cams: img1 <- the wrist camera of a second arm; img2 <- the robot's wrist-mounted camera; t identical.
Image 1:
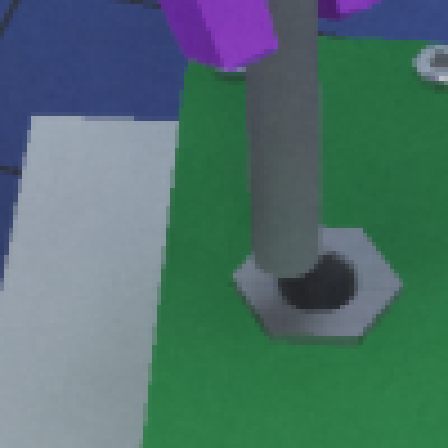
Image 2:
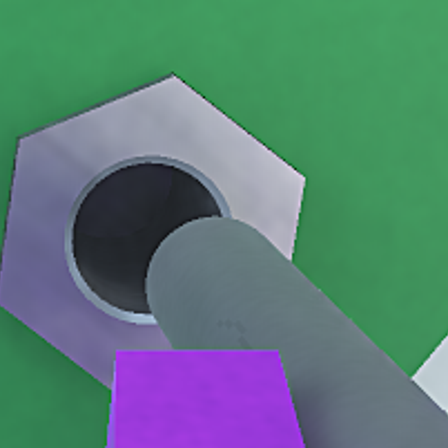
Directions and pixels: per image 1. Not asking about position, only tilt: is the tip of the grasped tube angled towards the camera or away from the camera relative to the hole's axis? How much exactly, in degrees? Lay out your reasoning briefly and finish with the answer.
Tip at (286,253)
30 mm back along its center line: (280,31)
If it were straight, that would be at (292,31)
The difference has a component of 1.1 px towards the camera
At about 7.0 px/mm, that's 1.1 / 7.0 = 0.2 mm
Its rear end leans asin(0.2 / 30) = 0° that way
Answer: 0°

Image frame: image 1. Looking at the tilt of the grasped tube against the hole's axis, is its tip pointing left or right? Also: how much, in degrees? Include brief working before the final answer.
Tip at (286,253)
30 mm back along its center line: (280,31)
If it were straight, that would be at (292,31)
The difference has a component of 11.3 px left
At about 10.68 px/mm, that's 11.3 / 10.68 = 1.1 mm
Its rear end leans asin(1.1 / 30) = 2° that way, so its tip points right
Answer: 2° right

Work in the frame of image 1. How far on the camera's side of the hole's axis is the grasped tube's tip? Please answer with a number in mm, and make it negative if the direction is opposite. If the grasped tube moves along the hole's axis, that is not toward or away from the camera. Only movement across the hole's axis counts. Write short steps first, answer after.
Tip at (286,253), hole at (317,279)
Gap along the axis ≈ 4.3 mm
Pushed straight in, it lands at (285,282)
Its miss has a component of 3.6 px towards the camera
Scale that way ≈ 7.08 px/mm
Offset = 3.6 / 7.08 = 0.5 mm
Answer: 0.5
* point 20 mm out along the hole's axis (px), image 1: (322,139)
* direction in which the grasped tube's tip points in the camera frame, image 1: [0.05, 0.74, 0.68]
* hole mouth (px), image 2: (149,240)
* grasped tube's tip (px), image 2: (214,284)
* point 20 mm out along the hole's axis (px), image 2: (197,317)
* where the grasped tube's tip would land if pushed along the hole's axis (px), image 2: (203,268)

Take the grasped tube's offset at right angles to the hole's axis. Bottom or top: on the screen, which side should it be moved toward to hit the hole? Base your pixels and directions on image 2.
top
